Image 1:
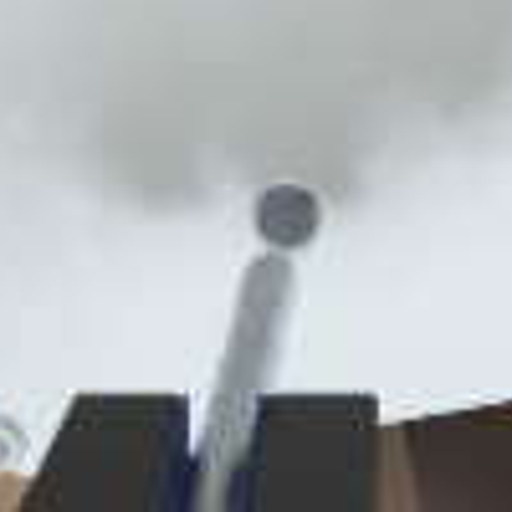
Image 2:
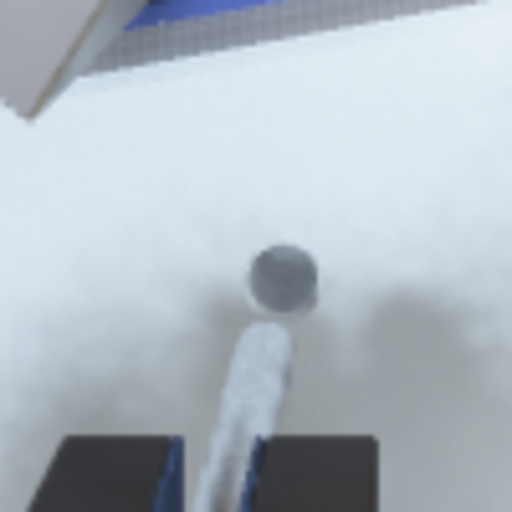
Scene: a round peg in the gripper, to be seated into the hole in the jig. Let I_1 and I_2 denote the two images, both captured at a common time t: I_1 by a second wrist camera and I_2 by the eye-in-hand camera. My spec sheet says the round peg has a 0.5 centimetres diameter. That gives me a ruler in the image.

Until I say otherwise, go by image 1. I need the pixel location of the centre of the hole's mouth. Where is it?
(286, 220)
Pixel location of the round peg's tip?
(270, 281)
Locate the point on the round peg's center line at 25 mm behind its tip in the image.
(219, 488)
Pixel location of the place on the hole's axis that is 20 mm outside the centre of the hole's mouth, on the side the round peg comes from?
(252, 358)
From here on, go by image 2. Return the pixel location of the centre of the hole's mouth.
(281, 282)
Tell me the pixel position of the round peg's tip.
(265, 353)
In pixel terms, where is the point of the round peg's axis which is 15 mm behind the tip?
(236, 475)
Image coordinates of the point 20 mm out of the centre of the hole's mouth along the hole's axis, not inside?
(246, 429)
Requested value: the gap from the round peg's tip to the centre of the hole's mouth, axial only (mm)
10.0 mm
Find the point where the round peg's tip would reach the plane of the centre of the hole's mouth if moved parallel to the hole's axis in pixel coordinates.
(282, 285)
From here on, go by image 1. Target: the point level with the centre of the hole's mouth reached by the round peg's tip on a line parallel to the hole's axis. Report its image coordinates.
(286, 217)
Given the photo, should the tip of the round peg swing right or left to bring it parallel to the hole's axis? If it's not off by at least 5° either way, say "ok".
ok
